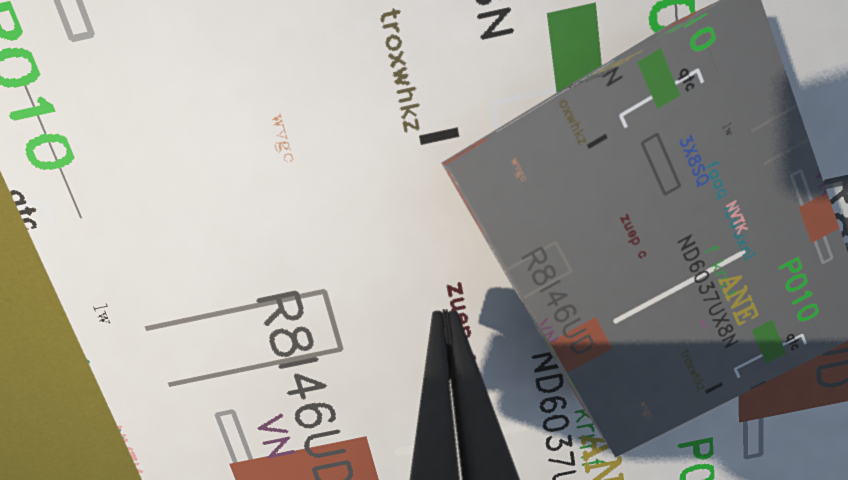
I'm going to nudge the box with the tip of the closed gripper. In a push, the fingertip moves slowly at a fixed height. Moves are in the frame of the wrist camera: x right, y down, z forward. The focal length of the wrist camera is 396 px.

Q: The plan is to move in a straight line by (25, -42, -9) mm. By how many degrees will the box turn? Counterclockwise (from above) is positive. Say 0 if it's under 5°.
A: -19

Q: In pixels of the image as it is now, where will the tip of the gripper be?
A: (528, 194)

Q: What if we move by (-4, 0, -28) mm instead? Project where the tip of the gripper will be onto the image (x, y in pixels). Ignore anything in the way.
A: (432, 352)

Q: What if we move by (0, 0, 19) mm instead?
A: (441, 315)

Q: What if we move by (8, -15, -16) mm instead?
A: (476, 285)

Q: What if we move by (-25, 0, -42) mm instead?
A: (338, 370)

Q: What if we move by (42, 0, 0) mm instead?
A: (574, 327)

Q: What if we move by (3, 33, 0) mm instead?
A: (454, 431)
